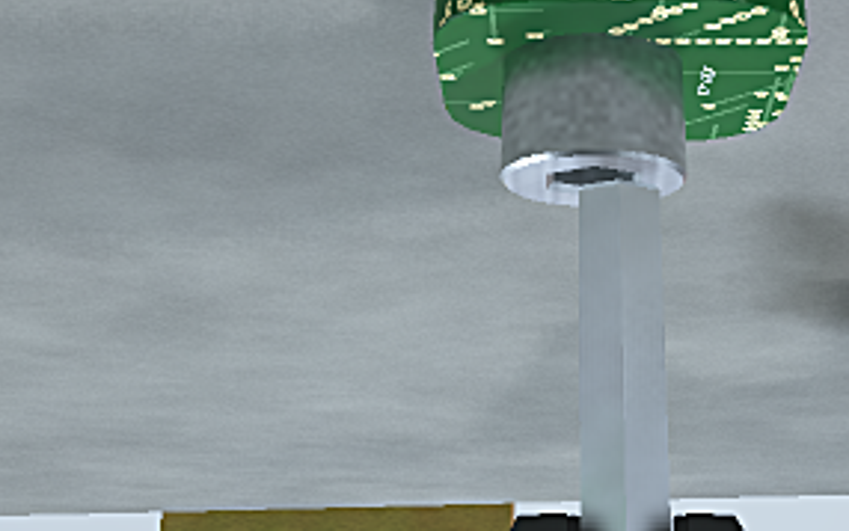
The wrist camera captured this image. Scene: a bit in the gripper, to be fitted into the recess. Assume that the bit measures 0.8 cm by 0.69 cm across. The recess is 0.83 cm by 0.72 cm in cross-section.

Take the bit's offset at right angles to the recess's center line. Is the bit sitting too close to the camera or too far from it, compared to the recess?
Too close
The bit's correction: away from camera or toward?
Away from the camera.
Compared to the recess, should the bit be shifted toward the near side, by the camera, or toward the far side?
Toward the far side, 3.8 mm.
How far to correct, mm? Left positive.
2.1 mm
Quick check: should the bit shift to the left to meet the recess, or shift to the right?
It should shift to the left.
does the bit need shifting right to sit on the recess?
no
